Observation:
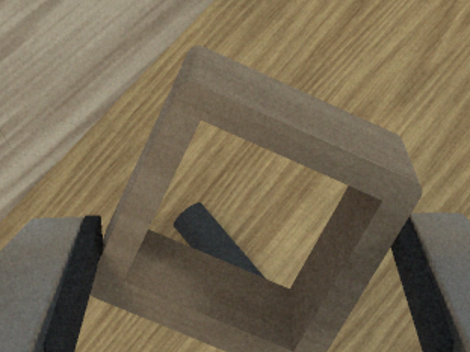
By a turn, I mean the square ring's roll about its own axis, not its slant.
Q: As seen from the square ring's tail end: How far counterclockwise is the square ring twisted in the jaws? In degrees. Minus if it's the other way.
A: -26

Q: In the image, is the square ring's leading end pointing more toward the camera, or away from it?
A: Away
